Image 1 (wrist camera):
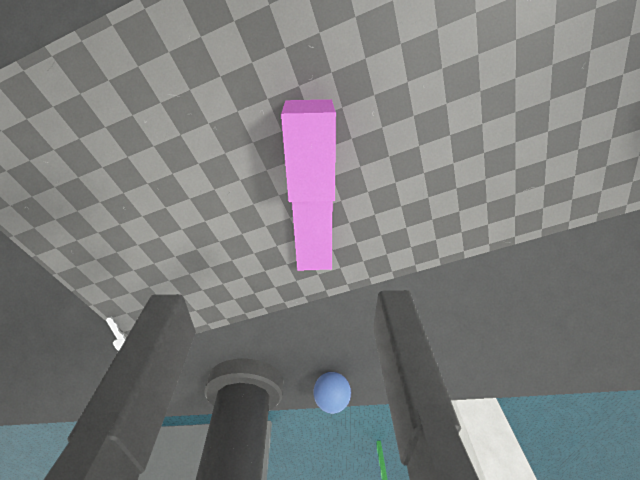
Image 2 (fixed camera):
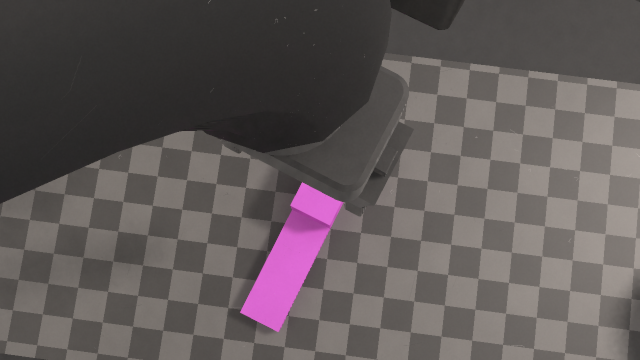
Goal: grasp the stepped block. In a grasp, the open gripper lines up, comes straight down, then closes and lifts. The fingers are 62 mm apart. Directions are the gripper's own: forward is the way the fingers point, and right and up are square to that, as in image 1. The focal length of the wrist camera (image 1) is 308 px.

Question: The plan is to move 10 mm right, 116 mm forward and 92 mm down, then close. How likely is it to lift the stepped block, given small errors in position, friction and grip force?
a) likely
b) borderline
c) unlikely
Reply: c

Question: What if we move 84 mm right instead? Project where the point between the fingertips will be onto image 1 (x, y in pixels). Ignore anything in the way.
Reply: (529, 307)

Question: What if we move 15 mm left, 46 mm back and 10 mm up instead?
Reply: (187, 460)

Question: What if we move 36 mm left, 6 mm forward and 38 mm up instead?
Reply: (147, 206)

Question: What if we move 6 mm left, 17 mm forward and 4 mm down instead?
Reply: (271, 286)

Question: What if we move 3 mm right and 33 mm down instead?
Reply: (295, 369)

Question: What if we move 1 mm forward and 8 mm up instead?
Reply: (282, 294)

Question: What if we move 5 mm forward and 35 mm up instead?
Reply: (277, 216)

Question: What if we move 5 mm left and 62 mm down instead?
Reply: (281, 406)
